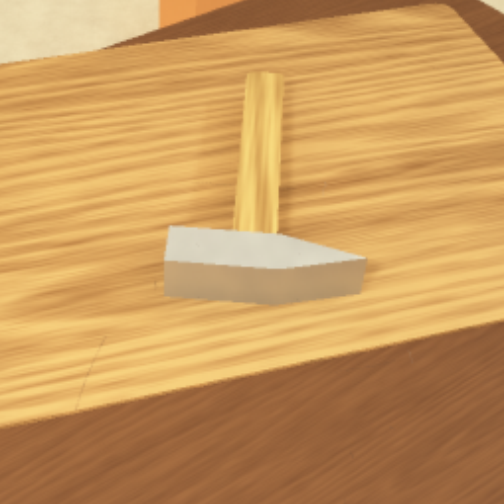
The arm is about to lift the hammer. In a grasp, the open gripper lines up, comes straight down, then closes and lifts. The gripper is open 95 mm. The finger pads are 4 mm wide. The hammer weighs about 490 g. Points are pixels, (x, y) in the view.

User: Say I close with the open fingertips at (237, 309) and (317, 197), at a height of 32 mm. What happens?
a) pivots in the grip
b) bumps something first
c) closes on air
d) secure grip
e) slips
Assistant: c
